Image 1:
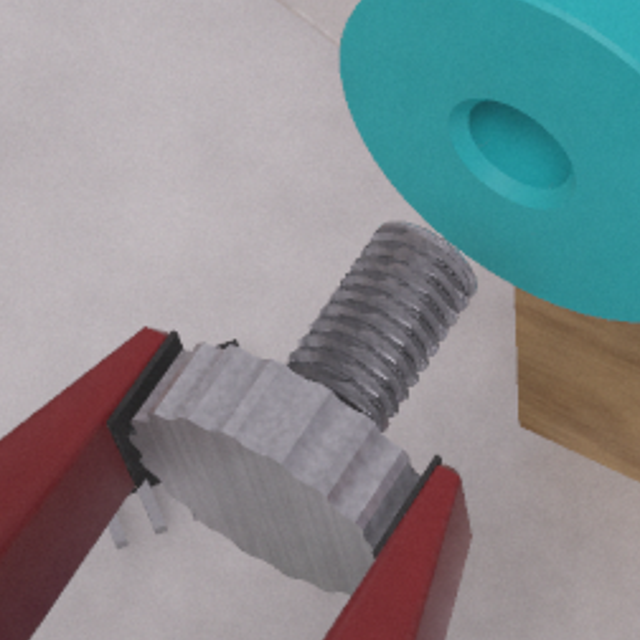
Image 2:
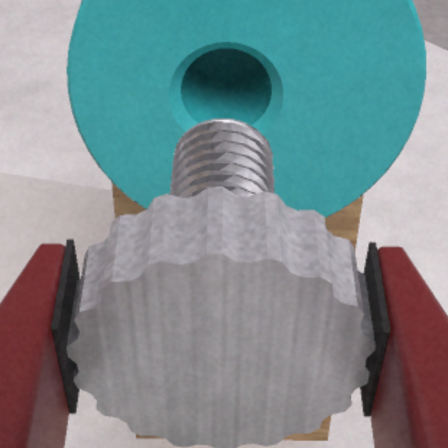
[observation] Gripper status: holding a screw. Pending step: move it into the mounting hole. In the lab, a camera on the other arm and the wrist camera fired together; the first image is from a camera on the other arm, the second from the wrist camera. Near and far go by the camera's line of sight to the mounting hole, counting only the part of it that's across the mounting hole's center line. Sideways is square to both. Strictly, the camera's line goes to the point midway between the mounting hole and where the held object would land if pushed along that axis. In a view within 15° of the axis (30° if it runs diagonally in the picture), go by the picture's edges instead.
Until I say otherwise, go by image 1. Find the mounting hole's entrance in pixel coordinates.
[511, 154]

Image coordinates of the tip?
[428, 257]

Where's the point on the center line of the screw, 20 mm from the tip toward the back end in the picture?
[350, 374]

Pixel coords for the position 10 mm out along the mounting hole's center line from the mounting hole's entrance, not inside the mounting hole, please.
[474, 205]

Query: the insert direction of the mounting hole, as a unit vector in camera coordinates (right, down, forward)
[0.48, -0.75, 0.45]

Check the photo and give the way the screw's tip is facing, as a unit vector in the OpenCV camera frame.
[0.48, -0.80, 0.37]

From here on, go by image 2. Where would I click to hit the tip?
[222, 157]

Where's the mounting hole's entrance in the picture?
[226, 97]

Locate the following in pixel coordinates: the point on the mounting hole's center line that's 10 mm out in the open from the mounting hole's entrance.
[225, 126]

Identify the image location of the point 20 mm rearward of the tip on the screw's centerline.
[221, 244]

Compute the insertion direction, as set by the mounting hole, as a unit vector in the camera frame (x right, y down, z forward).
[0.01, -0.69, 0.73]

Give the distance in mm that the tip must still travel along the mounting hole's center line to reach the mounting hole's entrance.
21 mm

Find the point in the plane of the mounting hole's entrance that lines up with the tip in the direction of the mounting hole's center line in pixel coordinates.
[223, 93]

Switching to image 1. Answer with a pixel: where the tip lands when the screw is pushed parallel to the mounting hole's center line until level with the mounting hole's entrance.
[508, 150]

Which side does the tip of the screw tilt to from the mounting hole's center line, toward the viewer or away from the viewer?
Toward

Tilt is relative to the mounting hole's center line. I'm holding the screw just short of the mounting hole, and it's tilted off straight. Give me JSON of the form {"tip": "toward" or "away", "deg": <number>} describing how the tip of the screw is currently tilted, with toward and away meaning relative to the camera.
{"tip": "toward", "deg": 5}

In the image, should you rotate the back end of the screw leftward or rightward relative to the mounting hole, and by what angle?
Leftward, 2°

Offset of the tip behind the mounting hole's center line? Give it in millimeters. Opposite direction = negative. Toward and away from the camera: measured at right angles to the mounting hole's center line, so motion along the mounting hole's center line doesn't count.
0

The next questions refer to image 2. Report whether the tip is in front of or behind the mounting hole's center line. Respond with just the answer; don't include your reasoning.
In front
